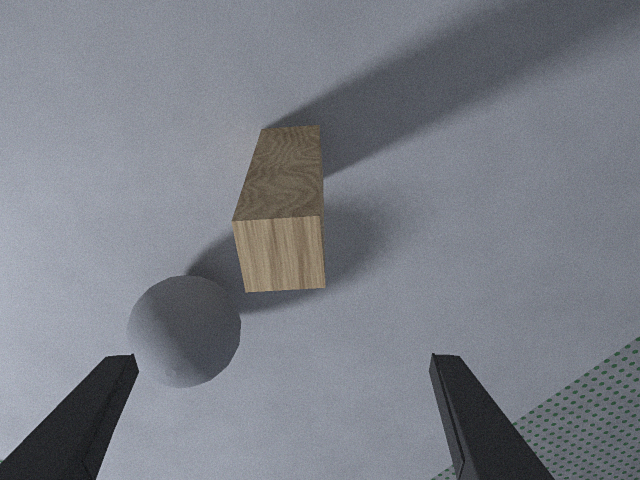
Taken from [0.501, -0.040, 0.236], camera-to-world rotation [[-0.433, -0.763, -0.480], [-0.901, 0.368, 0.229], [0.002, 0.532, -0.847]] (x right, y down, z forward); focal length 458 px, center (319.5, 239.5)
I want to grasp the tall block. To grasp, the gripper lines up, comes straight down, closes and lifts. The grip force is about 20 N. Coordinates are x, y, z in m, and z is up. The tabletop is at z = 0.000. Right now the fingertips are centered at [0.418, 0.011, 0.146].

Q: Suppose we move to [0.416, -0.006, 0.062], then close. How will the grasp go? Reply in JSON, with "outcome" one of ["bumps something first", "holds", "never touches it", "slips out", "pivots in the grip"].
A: {"outcome": "holds"}
